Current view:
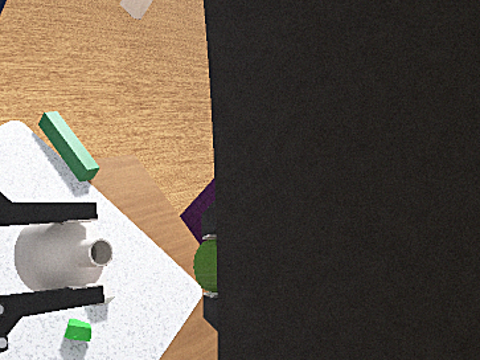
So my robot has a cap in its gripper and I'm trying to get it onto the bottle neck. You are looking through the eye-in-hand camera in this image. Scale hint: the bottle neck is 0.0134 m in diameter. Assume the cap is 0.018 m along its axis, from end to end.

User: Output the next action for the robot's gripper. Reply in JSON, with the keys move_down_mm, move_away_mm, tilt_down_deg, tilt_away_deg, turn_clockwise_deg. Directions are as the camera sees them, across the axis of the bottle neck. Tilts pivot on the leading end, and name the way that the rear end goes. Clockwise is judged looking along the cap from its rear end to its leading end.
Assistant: {"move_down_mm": -6.8, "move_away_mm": -3.6, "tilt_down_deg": 0, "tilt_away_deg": 0, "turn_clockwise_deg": 0}
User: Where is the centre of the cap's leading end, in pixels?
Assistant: x=212, y=265
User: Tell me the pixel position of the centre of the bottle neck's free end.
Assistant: x=101, y=252
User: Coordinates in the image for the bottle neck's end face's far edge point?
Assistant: x=113, y=252
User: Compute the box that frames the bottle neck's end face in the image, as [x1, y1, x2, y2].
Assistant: [88, 237, 113, 267]
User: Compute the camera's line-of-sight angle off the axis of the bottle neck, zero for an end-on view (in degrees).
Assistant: 32°
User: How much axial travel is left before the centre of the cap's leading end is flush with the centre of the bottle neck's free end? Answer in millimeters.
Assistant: 65.6 mm
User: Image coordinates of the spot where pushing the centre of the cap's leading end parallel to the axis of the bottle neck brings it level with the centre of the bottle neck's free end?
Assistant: x=108, y=267
